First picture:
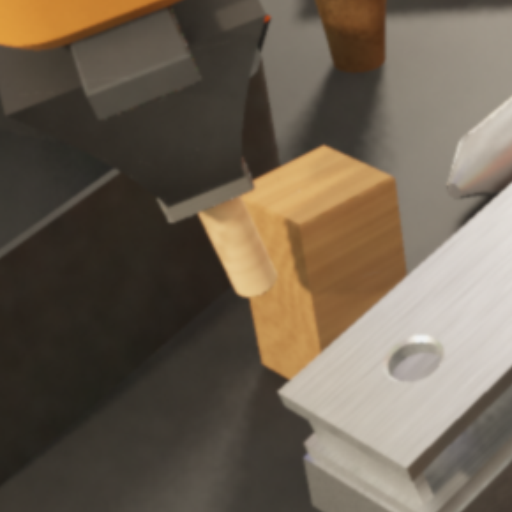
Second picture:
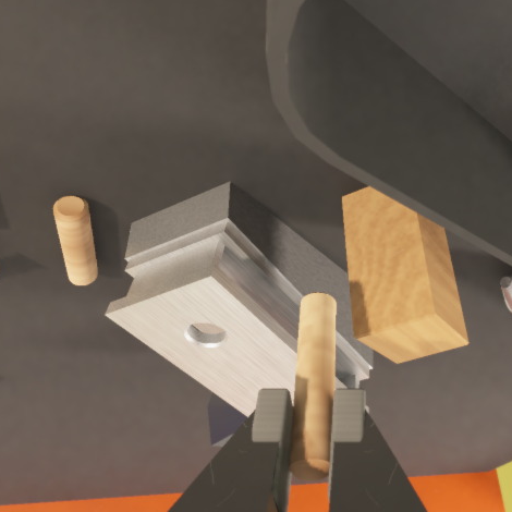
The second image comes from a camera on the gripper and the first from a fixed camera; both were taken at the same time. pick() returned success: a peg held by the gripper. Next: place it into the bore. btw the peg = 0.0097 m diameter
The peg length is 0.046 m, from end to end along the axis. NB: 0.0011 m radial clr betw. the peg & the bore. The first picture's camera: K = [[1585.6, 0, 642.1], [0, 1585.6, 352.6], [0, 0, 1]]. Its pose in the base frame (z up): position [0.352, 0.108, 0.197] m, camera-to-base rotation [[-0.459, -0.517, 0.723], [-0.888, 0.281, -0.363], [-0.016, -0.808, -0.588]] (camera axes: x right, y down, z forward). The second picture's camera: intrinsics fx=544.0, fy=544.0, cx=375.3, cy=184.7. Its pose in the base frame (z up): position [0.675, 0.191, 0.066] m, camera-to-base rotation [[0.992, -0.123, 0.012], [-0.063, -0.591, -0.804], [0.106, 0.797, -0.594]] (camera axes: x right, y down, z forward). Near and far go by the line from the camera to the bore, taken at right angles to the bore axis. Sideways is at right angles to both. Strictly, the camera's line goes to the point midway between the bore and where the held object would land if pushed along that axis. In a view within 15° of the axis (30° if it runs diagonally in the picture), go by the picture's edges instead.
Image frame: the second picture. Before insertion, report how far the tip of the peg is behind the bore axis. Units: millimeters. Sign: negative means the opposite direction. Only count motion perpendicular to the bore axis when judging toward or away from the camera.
-32.7

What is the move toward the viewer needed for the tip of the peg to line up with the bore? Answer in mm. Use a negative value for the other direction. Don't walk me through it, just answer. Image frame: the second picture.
-32.7
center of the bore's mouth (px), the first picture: x=413, y=359
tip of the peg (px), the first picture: x=258, y=285
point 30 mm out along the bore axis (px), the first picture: x=373, y=257
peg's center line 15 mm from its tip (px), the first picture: x=234, y=234
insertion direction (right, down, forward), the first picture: [0.17, 0.68, 0.72]
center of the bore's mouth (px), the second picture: x=206, y=335
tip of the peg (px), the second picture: x=318, y=300
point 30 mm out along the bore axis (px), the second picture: x=180, y=430
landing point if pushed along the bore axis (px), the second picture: x=319, y=286
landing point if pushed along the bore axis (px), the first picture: x=265, y=299
